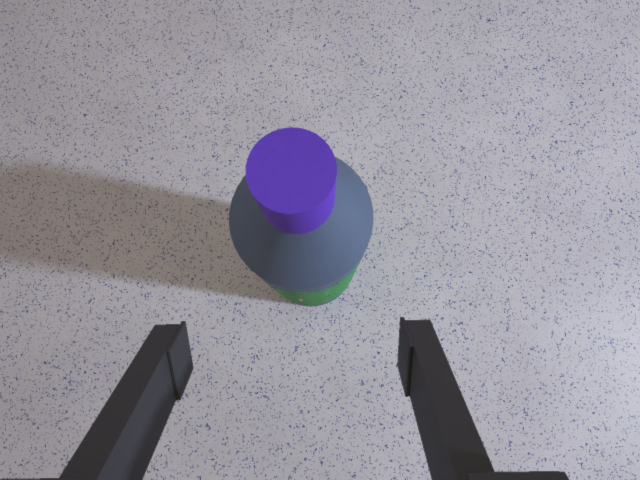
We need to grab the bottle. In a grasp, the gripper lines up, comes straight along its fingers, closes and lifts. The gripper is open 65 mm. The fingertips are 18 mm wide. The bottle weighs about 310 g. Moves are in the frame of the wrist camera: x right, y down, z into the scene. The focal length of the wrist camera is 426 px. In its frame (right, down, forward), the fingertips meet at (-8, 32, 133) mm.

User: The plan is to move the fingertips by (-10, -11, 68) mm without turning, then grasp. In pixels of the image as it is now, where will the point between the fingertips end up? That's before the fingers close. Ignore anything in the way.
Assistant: (281, 285)

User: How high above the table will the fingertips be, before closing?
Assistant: 101 mm

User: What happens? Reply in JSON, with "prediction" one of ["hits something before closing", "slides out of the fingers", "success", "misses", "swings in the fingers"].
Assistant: {"prediction": "hits something before closing"}
